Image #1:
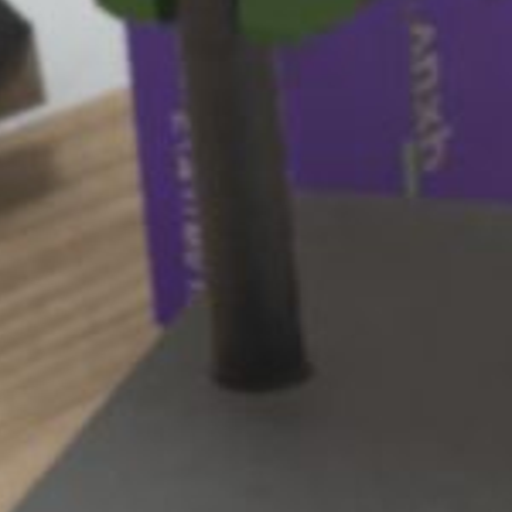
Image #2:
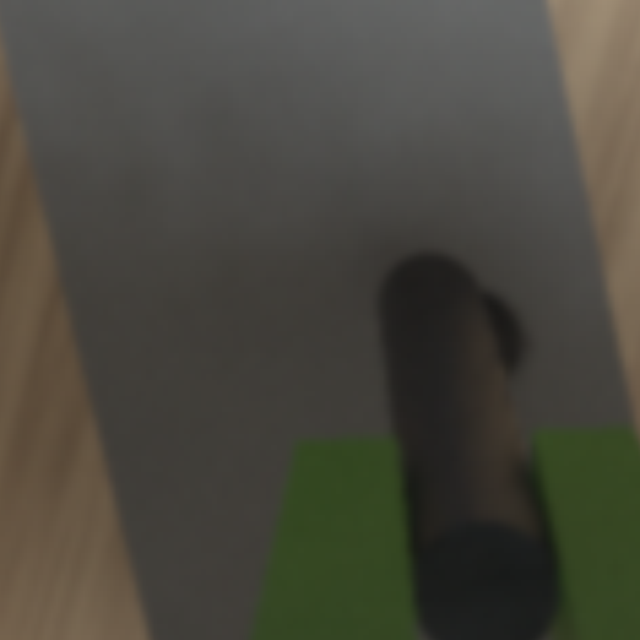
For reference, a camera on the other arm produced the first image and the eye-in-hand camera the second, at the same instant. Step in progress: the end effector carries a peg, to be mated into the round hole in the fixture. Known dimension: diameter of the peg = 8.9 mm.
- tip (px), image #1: (258, 357)
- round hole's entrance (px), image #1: (263, 366)
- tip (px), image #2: (430, 304)
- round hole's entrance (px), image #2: (465, 347)
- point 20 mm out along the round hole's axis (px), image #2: (495, 458)
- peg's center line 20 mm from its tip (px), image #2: (448, 397)
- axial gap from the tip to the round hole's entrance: 4.3 mm
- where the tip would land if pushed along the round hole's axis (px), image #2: (425, 284)
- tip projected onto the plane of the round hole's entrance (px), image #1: (262, 397)

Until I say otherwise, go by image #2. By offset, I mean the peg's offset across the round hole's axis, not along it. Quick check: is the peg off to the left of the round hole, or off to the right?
It's off to the left.

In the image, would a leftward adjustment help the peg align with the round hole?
No

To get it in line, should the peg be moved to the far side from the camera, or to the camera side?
To the far side from the camera, 6.3 mm.

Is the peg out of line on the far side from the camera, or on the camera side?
On the camera side, 6.3 mm.

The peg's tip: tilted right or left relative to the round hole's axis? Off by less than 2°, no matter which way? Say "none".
none

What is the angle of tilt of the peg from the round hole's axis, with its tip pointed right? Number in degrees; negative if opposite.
1

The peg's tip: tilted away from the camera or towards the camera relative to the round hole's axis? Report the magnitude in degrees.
4° away
